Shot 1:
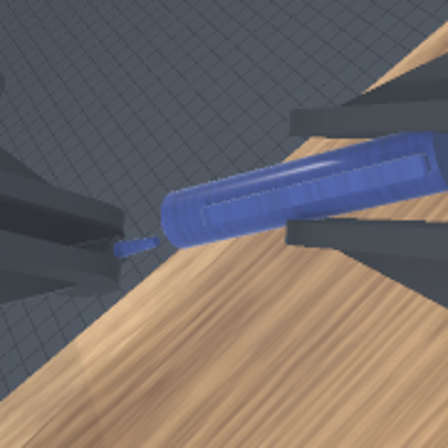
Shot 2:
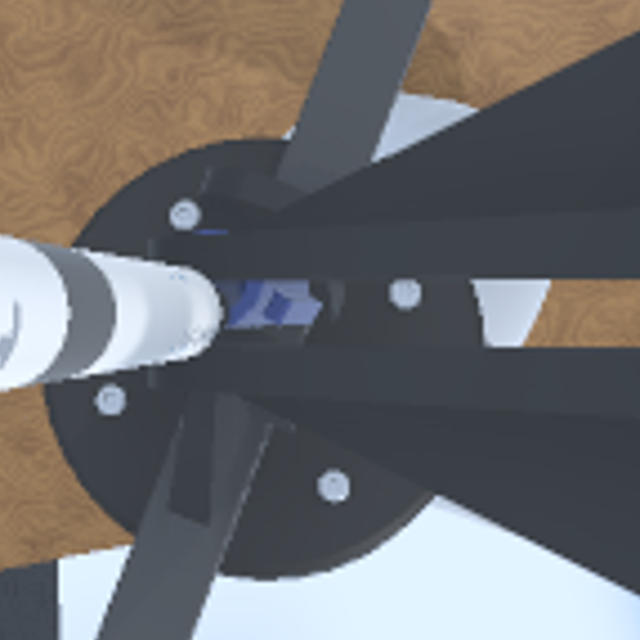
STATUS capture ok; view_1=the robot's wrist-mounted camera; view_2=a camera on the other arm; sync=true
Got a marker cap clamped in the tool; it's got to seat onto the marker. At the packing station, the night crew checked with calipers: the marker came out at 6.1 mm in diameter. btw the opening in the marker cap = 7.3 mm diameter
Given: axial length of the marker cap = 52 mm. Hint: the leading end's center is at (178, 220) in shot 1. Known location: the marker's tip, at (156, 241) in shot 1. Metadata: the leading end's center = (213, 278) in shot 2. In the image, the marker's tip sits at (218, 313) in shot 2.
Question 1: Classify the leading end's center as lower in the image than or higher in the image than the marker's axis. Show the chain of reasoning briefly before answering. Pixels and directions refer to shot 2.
Leading end at (213, 278), marker at (218, 313)
Gap along the axis ≈ 3.9 mm
Pushed straight on, it lands at (207, 277)
Its miss has a component of 35.3 px up in the image
Scale that way ≈ 9.62 px/mm
Offset = 35.3 / 9.62 = 3.7 mm
=> Higher
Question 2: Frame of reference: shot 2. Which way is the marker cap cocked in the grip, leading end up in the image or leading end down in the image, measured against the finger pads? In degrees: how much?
Down, 13°
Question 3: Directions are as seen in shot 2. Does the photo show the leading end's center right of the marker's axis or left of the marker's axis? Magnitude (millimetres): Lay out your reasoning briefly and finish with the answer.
Leading end at (213, 278), marker at (218, 313)
Gap along the axis ≈ 3.9 mm
Pushed straight on, it lands at (207, 277)
Its miss has a component of 10.4 px left
Scale that way ≈ 9.44 px/mm
Offset = 10.4 / 9.44 = 1.1 mm
=> Left, 1.1 mm
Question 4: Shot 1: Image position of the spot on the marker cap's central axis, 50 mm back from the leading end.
(432, 159)
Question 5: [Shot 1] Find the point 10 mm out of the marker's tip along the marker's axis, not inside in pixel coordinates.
(200, 231)
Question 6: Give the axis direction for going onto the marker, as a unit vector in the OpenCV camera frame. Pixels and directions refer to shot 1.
[-0.86, 0.23, 0.45]
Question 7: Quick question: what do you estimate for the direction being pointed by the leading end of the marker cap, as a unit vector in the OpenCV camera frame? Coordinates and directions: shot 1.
[-0.86, 0.23, 0.45]
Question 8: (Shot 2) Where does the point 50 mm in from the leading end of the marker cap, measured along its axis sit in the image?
(270, 287)
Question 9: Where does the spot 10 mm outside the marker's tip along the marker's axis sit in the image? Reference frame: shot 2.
(232, 313)
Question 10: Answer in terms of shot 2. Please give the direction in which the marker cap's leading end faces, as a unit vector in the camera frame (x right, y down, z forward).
[-0.22, 0.00, -0.98]
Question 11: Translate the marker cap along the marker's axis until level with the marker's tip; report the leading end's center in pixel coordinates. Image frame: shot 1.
(161, 224)
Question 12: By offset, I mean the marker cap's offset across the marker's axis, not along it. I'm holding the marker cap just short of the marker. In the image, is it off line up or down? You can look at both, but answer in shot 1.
up
